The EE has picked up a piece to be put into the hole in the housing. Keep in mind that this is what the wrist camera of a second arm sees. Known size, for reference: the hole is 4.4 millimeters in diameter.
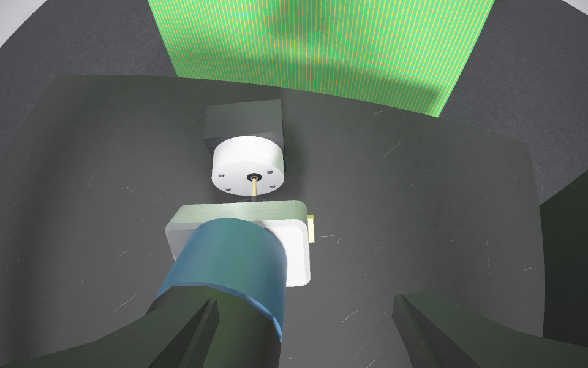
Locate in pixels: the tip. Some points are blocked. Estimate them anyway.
(254, 179)
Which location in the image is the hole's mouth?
(254, 178)
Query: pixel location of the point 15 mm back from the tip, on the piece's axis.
(254, 194)
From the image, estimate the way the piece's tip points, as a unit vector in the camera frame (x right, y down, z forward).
[-0.07, -0.88, 0.46]
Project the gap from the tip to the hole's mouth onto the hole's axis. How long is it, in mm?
1.5 mm
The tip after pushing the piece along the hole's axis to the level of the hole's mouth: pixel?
(254, 177)
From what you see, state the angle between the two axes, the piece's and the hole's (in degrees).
0
